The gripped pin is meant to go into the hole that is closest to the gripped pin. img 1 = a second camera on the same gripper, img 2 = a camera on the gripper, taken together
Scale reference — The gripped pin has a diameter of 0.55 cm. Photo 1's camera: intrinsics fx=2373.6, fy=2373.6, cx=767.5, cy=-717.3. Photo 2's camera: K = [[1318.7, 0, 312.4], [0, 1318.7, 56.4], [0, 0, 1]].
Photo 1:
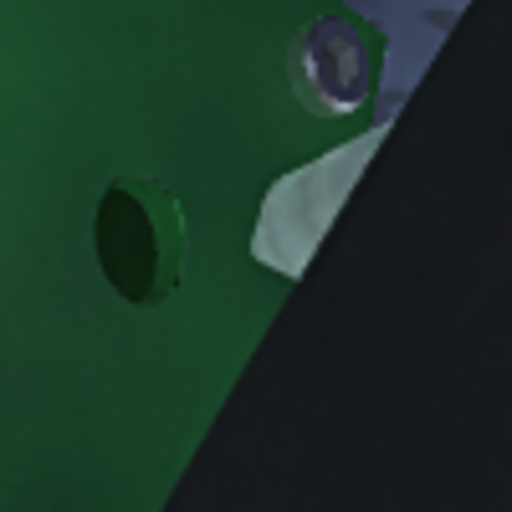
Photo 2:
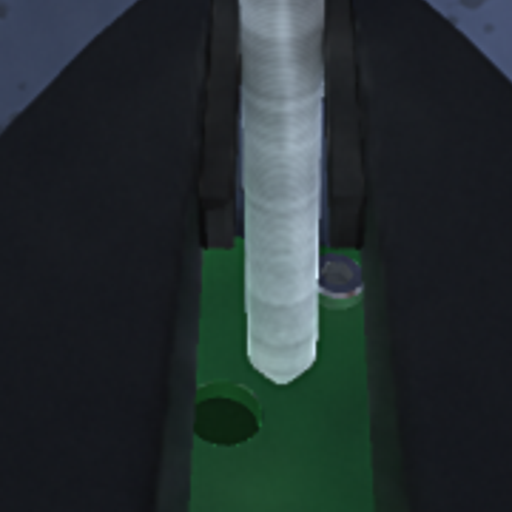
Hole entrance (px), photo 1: (142, 238)
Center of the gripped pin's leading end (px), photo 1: (263, 247)
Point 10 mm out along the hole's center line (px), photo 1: (281, 188)
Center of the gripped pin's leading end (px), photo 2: (281, 377)
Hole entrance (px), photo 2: (224, 412)
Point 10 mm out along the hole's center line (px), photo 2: (238, 332)
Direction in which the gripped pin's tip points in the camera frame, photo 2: [-0.01, 0.80, 0.60]
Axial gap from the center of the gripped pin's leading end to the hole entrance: 4.9 mm
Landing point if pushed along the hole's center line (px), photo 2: (273, 414)
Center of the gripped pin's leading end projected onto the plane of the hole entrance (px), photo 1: (196, 270)
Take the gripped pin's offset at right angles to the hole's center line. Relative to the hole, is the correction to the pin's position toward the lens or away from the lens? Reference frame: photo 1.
Toward the lens
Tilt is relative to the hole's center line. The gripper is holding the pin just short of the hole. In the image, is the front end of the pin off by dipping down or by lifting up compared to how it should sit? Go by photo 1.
down
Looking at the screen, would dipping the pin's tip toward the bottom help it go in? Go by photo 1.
No
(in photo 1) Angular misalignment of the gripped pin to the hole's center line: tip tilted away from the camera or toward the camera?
Away
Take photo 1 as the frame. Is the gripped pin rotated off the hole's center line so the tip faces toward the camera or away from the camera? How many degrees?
Away, 6°
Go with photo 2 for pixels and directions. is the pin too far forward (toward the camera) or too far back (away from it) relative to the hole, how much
too far back, 0.7 mm
